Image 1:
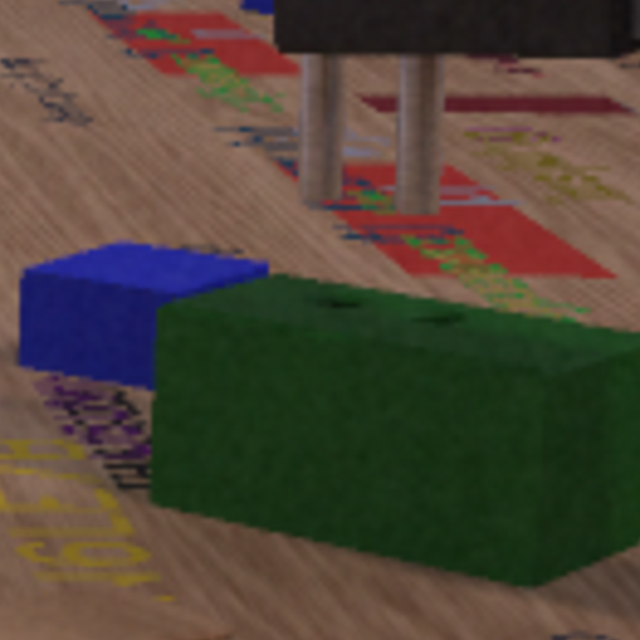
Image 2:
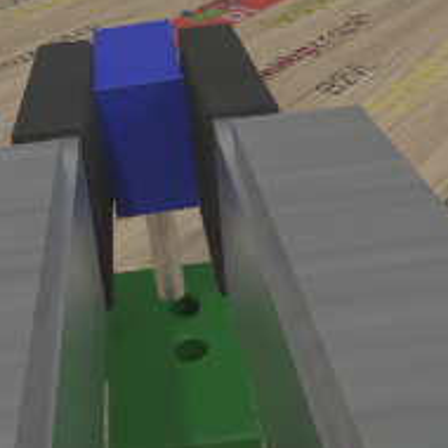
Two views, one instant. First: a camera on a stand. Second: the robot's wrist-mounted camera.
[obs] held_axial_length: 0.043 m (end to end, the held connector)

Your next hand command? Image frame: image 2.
Tilt the held connector's top 2.3° to the right, pivoting on its tip. Move the held connector 2.4 mm to the right and 1.5 mm toward the viewer. Then slide it straight in.

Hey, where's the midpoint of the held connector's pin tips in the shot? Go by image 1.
(367, 203)

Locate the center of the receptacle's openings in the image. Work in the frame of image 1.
(385, 308)

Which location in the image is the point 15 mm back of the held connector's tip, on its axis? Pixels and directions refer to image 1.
(371, 68)

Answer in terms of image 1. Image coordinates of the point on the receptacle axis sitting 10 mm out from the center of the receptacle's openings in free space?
(390, 218)

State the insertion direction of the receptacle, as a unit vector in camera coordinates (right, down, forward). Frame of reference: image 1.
[-0.01, 0.98, 0.20]

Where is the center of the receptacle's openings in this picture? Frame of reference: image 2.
(187, 325)

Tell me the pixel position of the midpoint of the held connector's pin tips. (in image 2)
(168, 271)

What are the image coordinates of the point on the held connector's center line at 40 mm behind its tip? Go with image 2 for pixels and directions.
(137, 70)

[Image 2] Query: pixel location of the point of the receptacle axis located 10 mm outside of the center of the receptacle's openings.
(183, 282)

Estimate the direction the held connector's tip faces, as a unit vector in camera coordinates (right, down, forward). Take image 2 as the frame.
[0.13, 0.87, 0.48]

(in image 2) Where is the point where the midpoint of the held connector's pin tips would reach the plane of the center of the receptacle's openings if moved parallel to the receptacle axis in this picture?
(174, 321)

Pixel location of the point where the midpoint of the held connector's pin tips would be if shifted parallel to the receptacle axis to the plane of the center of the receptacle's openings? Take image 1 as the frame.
(361, 309)

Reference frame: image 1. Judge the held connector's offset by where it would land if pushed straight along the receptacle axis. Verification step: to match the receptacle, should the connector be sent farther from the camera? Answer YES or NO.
YES

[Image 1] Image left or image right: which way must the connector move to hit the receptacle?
Image right

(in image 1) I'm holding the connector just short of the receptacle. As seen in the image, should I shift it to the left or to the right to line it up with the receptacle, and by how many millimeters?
To the right, 2.5 mm
